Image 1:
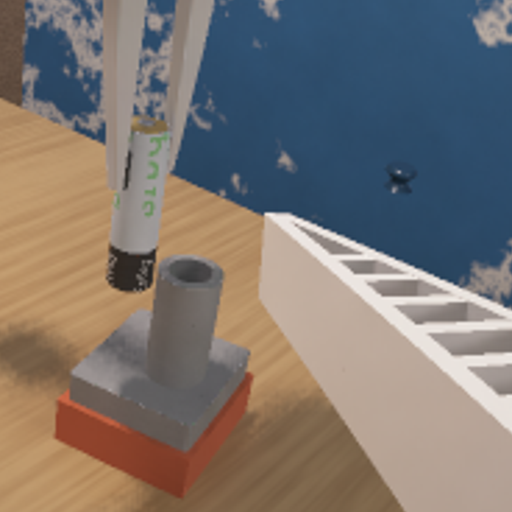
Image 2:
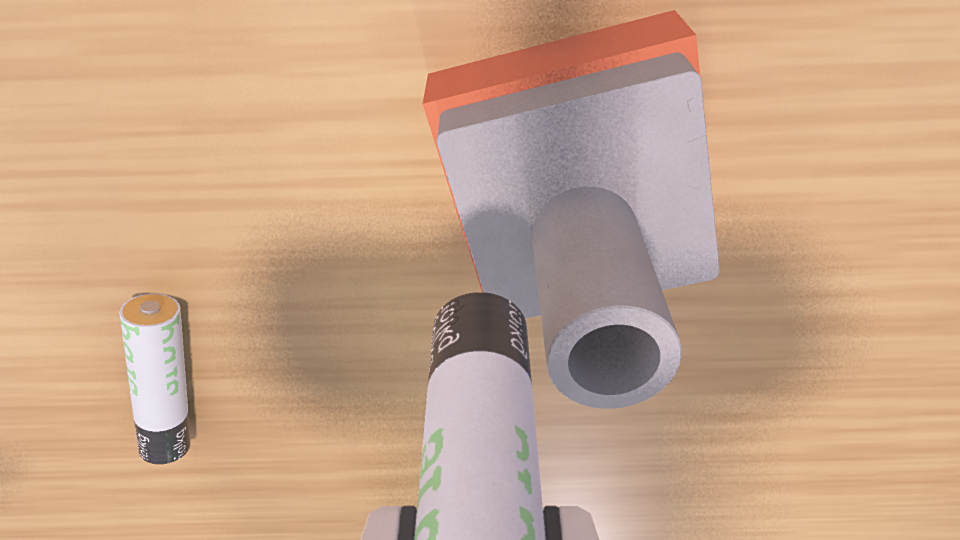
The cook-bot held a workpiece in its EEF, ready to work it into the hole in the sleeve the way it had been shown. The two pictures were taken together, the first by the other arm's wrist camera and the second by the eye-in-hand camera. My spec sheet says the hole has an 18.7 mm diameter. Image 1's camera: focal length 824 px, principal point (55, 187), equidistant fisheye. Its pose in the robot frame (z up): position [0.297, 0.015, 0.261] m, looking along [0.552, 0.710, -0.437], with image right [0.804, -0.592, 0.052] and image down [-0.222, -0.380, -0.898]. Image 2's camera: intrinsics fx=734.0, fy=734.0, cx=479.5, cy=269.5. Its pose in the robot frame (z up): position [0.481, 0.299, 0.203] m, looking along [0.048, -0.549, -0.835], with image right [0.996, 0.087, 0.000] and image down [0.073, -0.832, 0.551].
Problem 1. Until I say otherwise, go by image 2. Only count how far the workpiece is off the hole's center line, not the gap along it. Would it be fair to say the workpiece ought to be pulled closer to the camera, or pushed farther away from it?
pushed
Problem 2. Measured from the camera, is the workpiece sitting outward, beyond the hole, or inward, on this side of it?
Inward
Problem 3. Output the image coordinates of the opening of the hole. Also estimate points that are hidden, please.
(614, 361)
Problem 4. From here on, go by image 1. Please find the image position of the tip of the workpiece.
(129, 280)
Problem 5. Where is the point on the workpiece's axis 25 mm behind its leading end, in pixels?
(135, 224)
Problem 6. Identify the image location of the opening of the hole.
(191, 270)
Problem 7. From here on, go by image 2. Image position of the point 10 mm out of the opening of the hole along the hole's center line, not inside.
(622, 395)
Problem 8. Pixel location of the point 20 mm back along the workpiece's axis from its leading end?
(479, 401)
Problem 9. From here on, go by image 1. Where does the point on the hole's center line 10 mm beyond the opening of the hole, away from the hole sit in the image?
(194, 249)
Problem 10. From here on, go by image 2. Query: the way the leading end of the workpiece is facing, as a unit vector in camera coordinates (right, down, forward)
[0.00, -0.55, 0.83]
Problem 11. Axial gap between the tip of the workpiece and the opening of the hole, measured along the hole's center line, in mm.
1.3 mm
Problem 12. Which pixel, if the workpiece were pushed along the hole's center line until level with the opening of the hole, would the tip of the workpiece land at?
(479, 325)
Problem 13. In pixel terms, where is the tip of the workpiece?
(479, 329)
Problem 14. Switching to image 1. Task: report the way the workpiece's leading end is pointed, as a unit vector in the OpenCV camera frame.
[-0.05, 0.90, 0.44]
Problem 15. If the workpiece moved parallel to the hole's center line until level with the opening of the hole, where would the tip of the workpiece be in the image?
(128, 283)
